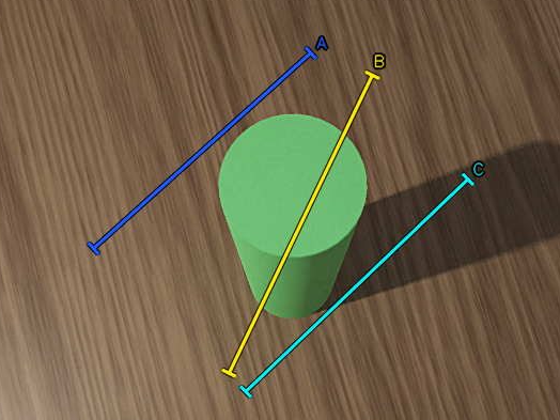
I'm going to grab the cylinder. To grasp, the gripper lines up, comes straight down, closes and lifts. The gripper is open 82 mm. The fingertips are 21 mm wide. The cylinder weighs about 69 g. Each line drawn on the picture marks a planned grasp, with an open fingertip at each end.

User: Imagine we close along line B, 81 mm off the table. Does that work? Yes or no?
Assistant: Yes
